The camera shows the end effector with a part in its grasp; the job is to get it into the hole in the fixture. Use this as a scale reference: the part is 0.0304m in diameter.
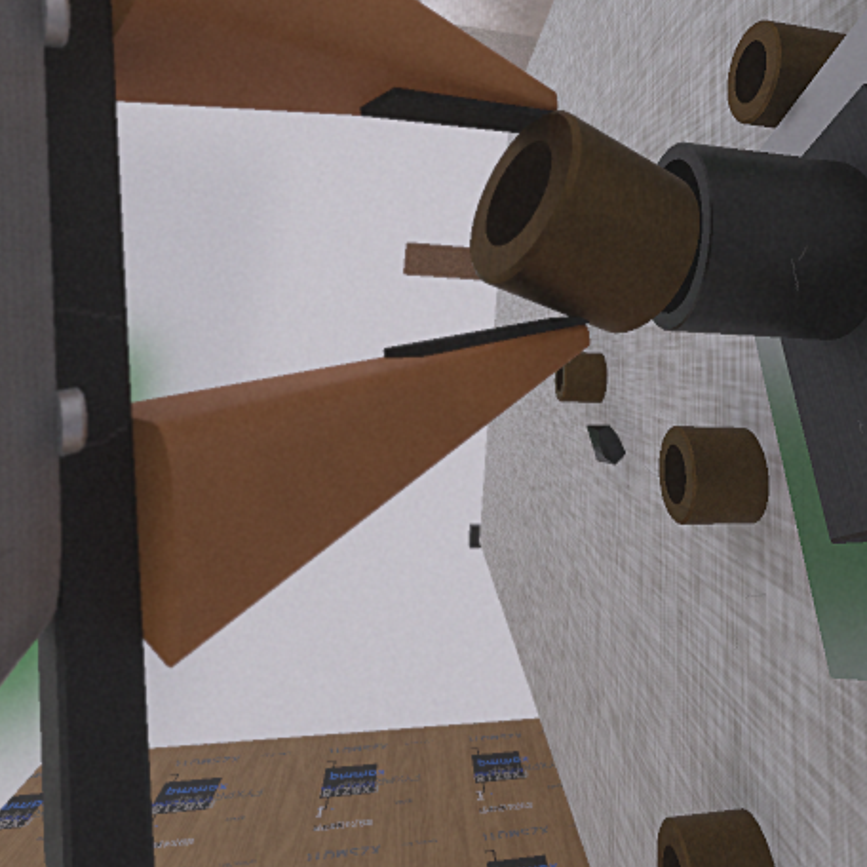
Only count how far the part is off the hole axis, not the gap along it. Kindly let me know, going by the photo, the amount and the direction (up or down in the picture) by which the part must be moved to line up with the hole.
Up, 3.6 mm

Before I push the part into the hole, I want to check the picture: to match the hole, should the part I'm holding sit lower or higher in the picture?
higher

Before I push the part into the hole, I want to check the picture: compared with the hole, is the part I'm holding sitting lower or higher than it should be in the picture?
lower

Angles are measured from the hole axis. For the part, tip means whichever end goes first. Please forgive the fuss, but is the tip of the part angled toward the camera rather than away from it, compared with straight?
No

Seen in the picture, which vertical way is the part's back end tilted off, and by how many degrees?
Up, 18°

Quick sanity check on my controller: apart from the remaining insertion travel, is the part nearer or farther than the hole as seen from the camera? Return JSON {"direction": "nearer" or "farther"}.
{"direction": "nearer"}
